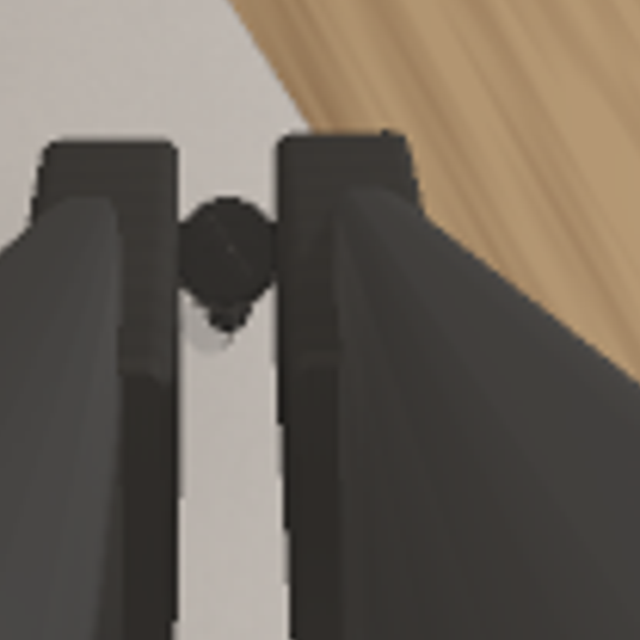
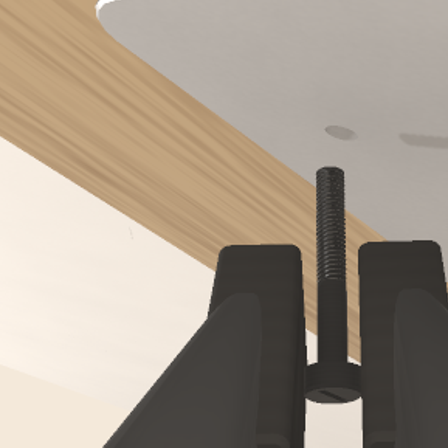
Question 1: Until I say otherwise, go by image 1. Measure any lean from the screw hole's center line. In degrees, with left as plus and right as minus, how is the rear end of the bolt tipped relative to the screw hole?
+15°
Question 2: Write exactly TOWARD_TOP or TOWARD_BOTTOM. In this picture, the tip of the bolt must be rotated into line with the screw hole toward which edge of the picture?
TOWARD_BOTTOM
